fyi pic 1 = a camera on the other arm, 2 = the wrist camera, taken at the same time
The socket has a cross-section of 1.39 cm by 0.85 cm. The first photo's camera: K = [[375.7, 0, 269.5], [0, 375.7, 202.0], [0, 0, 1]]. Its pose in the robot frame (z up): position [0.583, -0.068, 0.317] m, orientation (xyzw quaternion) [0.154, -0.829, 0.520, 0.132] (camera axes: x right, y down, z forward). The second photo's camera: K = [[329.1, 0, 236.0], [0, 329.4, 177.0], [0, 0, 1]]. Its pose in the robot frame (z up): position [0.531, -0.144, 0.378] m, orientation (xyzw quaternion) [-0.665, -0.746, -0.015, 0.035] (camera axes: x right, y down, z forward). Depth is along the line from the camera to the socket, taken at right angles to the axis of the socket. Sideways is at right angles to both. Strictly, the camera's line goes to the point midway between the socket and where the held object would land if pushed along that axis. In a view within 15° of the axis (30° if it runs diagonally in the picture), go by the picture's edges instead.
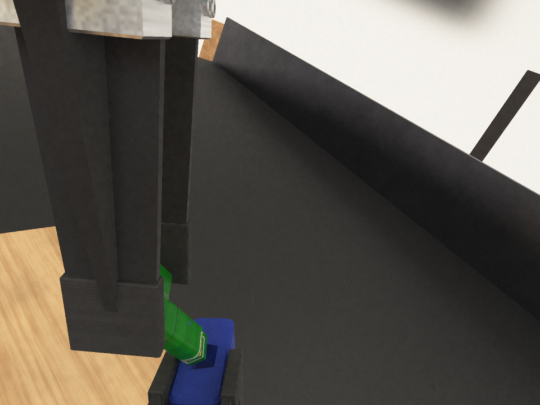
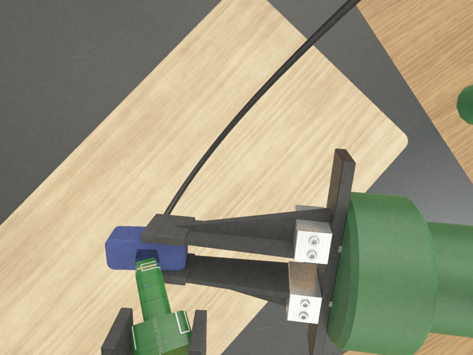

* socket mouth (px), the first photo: (205, 355)
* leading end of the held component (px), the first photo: (199, 349)
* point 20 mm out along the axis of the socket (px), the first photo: (202, 316)
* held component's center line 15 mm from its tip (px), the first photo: (178, 333)
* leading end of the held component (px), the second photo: (146, 263)
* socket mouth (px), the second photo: (147, 255)
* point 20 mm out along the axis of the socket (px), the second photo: (137, 279)
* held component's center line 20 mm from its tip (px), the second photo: (153, 296)
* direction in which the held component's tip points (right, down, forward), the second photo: [-0.36, -0.66, 0.66]
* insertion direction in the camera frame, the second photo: [-0.02, -0.35, 0.94]
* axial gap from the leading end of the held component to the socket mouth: 0.3 cm
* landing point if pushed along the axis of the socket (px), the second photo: (147, 259)
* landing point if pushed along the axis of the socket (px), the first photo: (199, 355)
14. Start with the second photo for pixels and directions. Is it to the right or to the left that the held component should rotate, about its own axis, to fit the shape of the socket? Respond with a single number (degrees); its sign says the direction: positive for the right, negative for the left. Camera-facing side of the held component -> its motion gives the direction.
0
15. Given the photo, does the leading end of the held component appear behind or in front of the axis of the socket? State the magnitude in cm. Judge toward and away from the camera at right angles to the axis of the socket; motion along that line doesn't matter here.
0.2 cm behind
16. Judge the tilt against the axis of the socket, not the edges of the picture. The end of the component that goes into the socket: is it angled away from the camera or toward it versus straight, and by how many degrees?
Toward the camera, 15°
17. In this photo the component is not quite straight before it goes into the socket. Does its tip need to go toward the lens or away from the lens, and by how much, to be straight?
Away from the lens, 15°
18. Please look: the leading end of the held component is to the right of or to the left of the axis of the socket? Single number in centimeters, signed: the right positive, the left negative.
0.1
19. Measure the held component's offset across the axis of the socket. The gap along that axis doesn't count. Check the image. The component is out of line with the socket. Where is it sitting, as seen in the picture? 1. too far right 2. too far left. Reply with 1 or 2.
1
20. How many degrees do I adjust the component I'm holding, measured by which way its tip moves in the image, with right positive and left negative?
28°
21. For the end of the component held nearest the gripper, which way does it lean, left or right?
right
